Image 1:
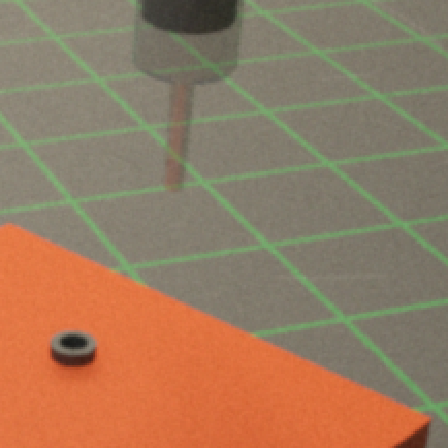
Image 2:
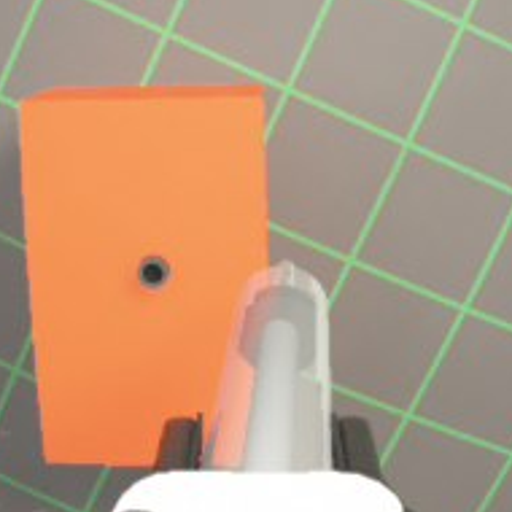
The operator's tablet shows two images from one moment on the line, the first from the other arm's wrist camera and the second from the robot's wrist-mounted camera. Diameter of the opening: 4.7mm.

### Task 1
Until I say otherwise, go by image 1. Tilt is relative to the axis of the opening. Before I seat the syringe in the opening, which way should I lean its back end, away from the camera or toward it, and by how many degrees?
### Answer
Away from the camera, by 4 degrees.
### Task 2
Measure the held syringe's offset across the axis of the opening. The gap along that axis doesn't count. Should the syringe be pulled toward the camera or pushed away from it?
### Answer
pulled
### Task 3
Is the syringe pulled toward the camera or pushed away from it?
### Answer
pushed
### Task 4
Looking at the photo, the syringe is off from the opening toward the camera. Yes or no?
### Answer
No
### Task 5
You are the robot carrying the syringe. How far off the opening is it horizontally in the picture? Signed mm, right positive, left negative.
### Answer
+14.6 mm
